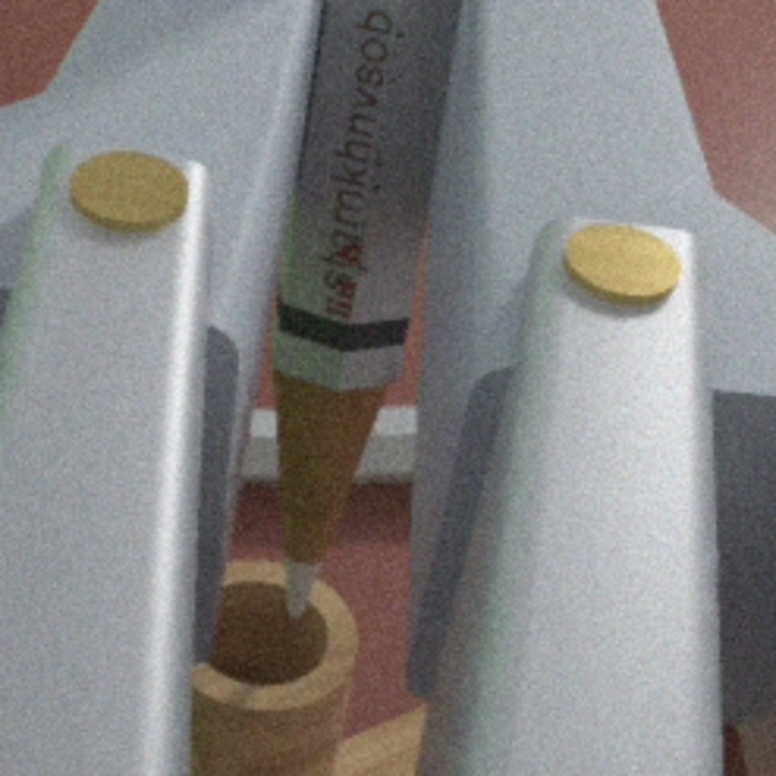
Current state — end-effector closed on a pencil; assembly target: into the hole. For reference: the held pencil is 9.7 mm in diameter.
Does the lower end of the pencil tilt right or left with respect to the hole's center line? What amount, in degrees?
0°
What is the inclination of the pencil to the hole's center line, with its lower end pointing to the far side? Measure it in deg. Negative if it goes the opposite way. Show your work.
Lower end at (295, 613)
30 mm back along its center line: (353, 232)
If it were straight, that would be at (342, 297)
The difference has a component of 82.5 px to the far side
At about 9.44 px/mm, that's 82.5 / 9.44 = 8.7 mm
Its back end leans asin(8.7 / 30) = 17° that way, so its lower end points to the near side
Answer: -17
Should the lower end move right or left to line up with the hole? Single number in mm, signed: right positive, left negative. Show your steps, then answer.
Lower end at (295, 613), hole at (259, 632)
Gap along the axis ≈ 3.4 mm
Pushed straight in, it lands at (290, 641)
Its miss has a component of 32.2 px right
Scale that way ≈ 13.61 px/mm
Offset = 32.2 / 13.61 = 2.4 mm
Answer: -2.4
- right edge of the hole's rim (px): (328, 642)
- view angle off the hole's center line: 39°
